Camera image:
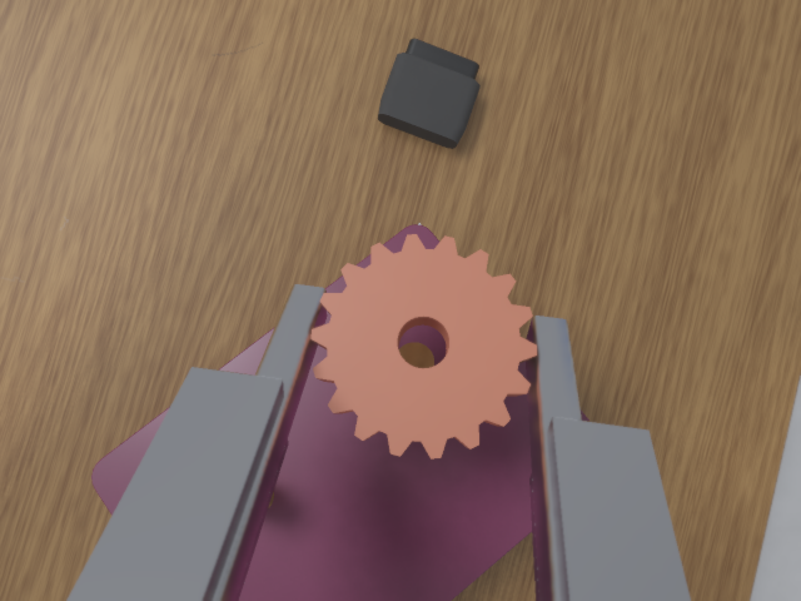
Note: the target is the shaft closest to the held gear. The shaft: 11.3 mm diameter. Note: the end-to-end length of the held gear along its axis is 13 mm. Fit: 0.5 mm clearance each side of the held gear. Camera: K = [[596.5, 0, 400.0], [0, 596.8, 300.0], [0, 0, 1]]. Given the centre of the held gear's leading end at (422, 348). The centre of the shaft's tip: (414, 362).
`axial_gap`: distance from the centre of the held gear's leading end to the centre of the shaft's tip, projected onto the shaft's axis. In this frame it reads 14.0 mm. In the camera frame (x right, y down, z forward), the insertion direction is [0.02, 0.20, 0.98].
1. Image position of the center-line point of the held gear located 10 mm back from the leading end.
(423, 343)
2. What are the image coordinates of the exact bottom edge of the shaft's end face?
(414, 382)
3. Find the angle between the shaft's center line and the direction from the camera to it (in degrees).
5.5
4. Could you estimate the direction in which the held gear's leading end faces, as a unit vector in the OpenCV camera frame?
[0.02, 0.20, 0.98]
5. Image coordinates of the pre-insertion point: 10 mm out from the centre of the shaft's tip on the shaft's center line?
(414, 358)
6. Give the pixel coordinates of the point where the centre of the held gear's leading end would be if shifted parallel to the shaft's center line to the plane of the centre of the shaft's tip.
(421, 354)
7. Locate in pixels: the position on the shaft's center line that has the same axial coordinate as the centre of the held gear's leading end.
(414, 356)
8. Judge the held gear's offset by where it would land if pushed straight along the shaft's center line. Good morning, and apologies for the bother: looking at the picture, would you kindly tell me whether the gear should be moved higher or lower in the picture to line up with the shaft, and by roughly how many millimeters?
Lower, by 2.1 mm
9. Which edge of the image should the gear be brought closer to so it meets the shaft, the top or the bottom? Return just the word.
bottom
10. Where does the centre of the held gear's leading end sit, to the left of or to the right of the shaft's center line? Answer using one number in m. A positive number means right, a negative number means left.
0.0021
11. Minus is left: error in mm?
2.1 mm
